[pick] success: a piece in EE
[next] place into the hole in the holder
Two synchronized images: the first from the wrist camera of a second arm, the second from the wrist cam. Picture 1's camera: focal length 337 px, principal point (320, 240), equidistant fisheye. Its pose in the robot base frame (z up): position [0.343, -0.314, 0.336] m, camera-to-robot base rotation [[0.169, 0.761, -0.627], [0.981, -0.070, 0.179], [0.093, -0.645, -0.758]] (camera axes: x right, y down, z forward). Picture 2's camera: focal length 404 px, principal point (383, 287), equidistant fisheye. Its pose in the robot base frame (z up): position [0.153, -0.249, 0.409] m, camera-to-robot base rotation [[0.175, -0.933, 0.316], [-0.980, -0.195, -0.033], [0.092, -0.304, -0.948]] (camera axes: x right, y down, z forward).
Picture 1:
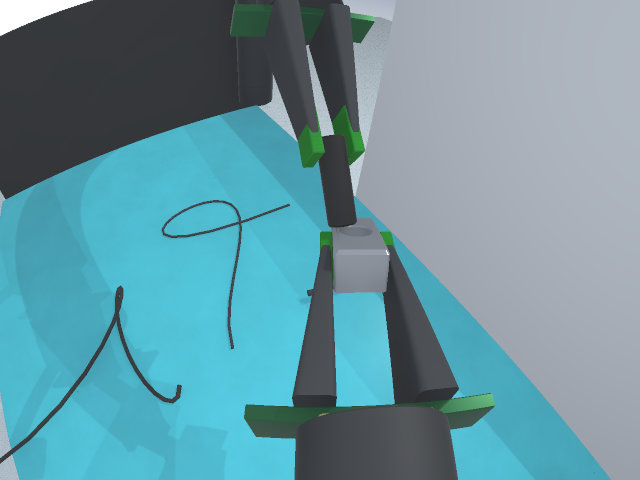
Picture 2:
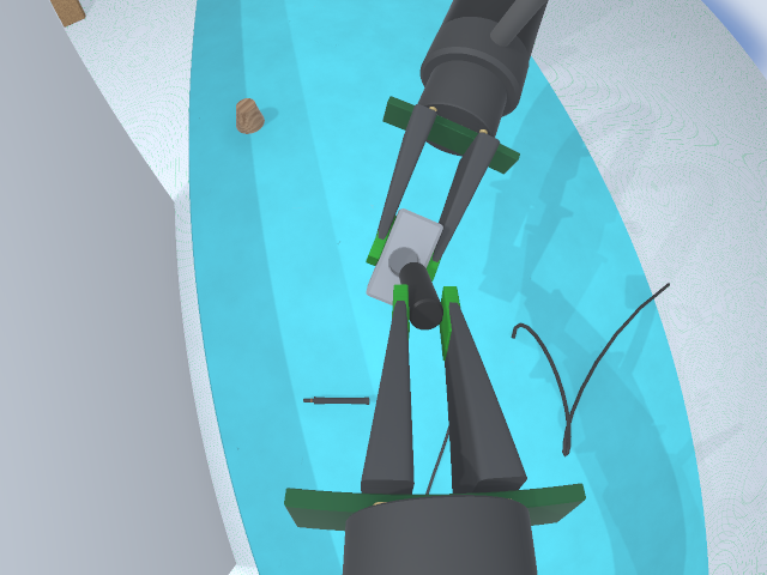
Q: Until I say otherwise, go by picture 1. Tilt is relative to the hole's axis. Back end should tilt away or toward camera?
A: toward

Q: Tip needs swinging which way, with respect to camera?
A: Away from the camera.

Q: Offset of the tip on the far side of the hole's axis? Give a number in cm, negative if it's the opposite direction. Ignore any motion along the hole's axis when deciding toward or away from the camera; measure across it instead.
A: 0.32

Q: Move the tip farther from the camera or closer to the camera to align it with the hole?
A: closer

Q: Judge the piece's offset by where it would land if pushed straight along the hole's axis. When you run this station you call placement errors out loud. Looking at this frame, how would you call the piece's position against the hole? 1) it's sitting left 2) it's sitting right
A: 1

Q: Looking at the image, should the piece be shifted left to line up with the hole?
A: No

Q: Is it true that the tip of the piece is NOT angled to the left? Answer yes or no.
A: yes

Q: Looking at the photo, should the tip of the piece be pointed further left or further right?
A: It should be pointed further left.
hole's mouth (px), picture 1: (356, 230)
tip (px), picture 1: (342, 225)
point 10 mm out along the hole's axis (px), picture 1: (357, 212)
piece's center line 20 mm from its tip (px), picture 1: (337, 186)
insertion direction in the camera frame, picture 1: [0.00, 0.93, 0.36]
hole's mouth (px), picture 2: (404, 263)
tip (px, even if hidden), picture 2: (413, 274)
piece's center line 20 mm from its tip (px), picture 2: (418, 290)
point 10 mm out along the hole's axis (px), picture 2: (405, 265)
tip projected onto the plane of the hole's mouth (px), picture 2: (413, 274)
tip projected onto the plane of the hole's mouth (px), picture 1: (342, 228)

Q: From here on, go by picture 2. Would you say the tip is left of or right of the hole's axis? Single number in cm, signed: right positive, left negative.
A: 0.48

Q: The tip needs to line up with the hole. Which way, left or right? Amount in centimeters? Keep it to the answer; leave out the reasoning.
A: 0.48 cm left
